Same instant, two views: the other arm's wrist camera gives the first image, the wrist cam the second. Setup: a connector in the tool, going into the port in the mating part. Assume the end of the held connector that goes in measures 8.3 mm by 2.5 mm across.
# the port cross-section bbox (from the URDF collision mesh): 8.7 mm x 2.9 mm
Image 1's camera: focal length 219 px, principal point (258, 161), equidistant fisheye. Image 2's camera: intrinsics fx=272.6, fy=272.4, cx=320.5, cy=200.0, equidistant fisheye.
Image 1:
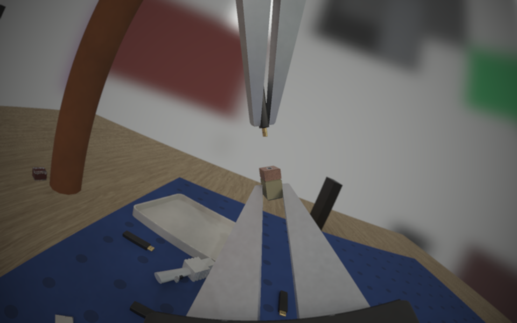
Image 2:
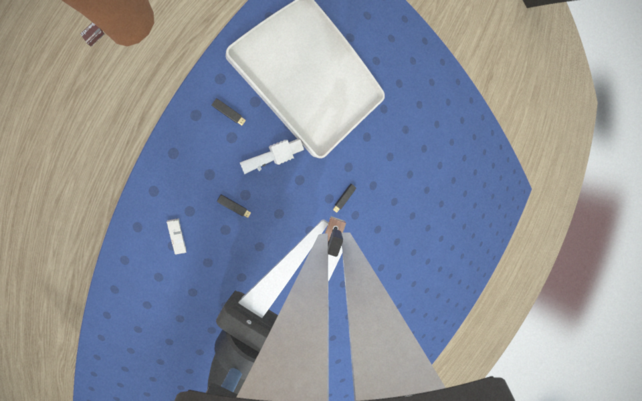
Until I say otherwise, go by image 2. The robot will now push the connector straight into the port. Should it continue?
Yes. It's lined up and straight, so slide it straight in.
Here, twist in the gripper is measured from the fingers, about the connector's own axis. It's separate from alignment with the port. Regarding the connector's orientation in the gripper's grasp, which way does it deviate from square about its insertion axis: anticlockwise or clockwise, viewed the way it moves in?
Clockwise
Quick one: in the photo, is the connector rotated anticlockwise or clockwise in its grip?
It's rotated clockwise in its grip.
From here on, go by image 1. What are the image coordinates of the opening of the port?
(269, 168)
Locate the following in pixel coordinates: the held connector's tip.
(265, 136)
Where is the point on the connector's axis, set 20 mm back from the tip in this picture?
(262, 111)
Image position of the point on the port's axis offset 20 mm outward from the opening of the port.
(266, 143)
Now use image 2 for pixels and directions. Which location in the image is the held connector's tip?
(334, 235)
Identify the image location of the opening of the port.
(334, 231)
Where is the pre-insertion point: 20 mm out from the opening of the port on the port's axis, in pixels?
(334, 234)
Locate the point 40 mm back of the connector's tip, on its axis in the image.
(335, 245)
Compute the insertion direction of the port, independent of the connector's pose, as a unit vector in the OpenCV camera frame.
[0.04, 0.00, 1.00]
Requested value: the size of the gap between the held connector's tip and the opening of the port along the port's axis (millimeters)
25.5 mm
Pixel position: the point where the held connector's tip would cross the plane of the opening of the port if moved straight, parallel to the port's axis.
(334, 231)
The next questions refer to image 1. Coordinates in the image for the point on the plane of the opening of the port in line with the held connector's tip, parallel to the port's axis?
(269, 168)
